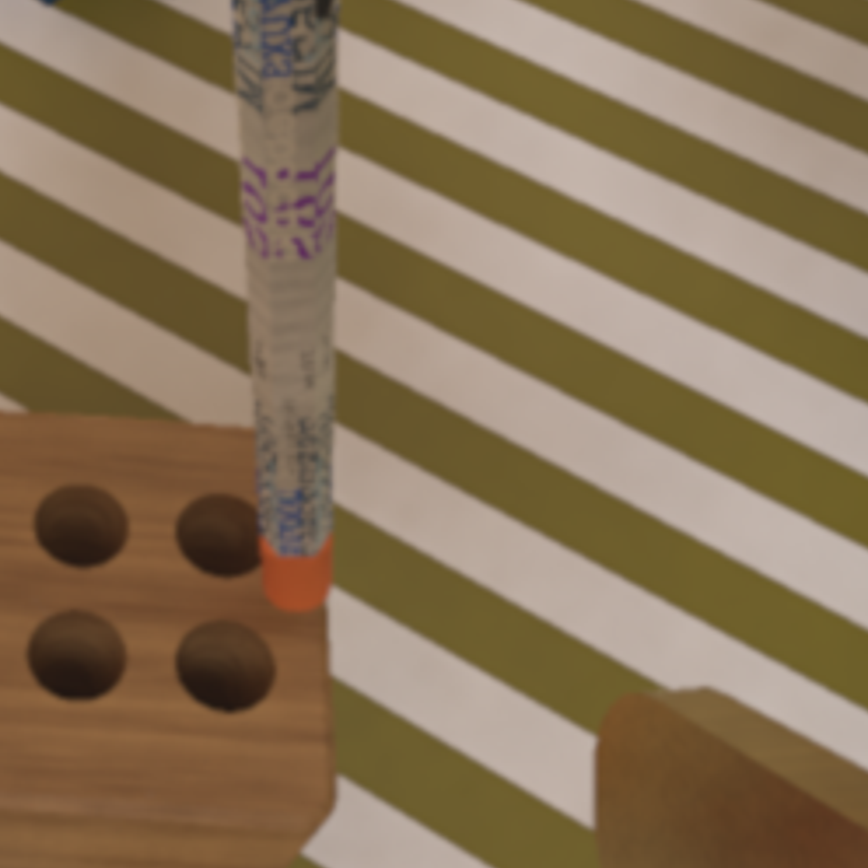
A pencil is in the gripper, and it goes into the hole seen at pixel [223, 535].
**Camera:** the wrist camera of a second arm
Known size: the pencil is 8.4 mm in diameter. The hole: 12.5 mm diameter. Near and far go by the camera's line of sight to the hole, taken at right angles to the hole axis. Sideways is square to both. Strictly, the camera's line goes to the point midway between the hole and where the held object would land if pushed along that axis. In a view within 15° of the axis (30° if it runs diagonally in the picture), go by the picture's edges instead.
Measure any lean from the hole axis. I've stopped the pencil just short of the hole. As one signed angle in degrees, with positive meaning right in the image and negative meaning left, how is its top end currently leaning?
-15.0°
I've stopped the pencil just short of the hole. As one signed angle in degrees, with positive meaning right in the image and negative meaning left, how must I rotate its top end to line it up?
15.0°
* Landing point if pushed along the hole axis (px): [295, 591]
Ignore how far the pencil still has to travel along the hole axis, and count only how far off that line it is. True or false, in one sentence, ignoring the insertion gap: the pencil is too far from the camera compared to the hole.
False, it is not too far from the camera.
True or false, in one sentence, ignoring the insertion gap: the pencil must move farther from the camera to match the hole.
True, it must move farther from the camera.
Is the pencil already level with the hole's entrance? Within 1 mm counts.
Yes
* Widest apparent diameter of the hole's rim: 98 px
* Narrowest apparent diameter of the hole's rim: 83 px
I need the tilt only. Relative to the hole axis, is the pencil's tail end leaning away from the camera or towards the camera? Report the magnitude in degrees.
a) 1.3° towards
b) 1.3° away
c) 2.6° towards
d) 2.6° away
d
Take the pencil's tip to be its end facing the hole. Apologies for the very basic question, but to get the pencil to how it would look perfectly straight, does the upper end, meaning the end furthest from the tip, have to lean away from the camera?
No
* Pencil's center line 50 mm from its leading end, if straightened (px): [415, 359]
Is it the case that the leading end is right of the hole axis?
Yes
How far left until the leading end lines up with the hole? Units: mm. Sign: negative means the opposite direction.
11
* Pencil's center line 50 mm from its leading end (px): [291, 304]
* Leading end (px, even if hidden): [297, 588]
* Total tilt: 15.3°
